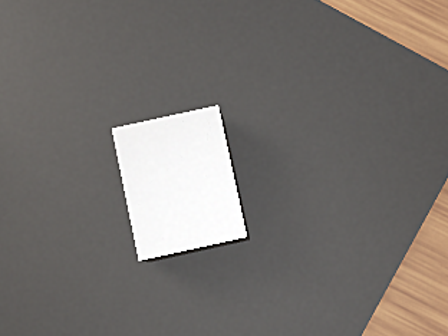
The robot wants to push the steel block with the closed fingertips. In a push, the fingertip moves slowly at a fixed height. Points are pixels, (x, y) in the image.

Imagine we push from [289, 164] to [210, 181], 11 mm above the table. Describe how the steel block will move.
It slides along with almost no turn.

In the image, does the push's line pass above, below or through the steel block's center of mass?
Through it

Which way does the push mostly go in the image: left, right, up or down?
left
